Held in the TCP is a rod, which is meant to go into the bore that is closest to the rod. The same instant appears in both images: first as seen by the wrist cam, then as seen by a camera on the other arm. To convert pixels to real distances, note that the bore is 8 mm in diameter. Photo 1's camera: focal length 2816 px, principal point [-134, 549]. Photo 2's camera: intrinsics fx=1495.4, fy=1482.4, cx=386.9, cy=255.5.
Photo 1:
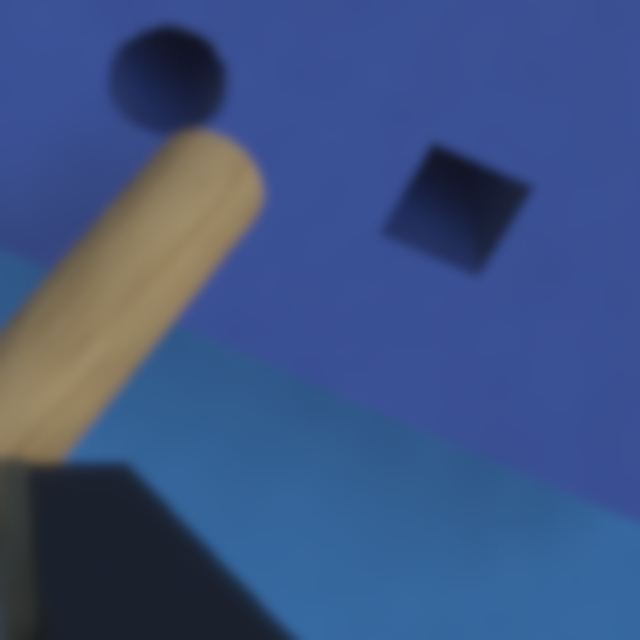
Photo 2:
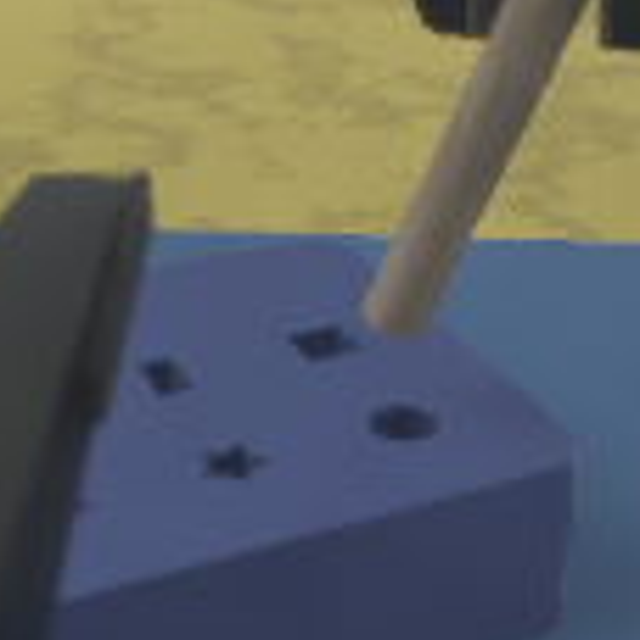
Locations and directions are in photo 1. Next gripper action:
Tilt the rod's back end 21° right and 6° to the near side, pivoting on its tip. Shift the rod 3.2 mm left and 1.4 mm to the near side. Then guide it straight in.
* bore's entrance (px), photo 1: [166, 83]
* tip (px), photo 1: [207, 183]
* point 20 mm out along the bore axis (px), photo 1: [152, 216]
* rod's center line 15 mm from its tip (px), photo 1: [109, 300]
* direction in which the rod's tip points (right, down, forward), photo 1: [0.48, -0.56, 0.67]
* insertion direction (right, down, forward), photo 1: [0.13, -0.55, 0.82]
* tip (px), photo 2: [394, 318]
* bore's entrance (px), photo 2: [404, 421]
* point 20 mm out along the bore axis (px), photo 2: [409, 266]
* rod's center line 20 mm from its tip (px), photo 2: [460, 179]
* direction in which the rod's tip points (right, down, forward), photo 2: [-0.36, 0.77, 0.52]
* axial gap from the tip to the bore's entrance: 11.9 mm
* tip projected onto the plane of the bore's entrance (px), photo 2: [391, 407]
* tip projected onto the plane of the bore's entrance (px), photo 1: [212, 106]

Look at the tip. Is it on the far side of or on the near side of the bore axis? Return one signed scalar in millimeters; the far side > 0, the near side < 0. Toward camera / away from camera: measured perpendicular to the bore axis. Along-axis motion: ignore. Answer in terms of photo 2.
3.2

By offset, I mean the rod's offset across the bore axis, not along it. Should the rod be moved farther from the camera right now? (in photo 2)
No
